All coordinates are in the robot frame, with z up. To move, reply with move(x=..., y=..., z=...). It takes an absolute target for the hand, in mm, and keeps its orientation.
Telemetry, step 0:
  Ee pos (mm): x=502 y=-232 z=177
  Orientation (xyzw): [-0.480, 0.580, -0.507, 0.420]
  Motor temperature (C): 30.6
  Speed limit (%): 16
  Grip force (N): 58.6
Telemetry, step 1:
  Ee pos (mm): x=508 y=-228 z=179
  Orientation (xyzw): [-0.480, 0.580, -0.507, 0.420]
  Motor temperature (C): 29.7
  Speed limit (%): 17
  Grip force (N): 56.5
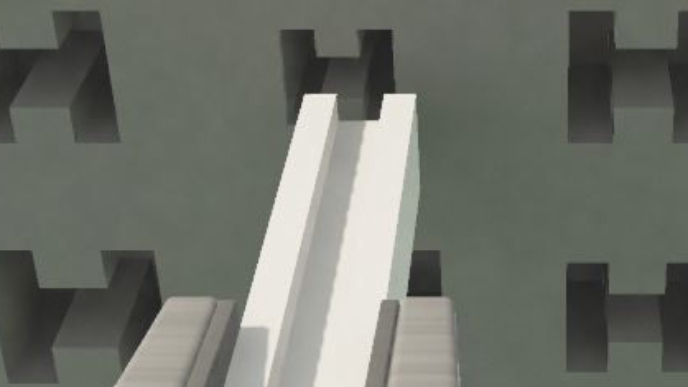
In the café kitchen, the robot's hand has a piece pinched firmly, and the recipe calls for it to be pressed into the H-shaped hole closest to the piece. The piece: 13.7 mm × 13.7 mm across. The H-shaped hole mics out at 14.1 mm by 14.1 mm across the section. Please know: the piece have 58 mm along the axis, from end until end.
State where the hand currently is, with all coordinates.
x=508 y=-228 z=179
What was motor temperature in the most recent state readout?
29.7 C
